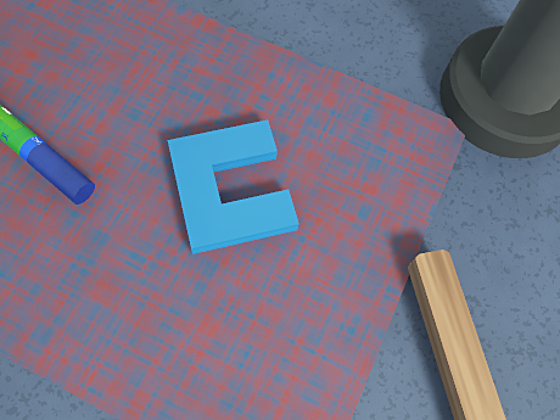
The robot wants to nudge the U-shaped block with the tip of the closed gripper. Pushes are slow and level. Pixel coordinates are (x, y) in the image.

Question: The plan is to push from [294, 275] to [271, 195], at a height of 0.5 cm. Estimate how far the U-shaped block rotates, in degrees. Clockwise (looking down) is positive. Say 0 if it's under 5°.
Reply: -23
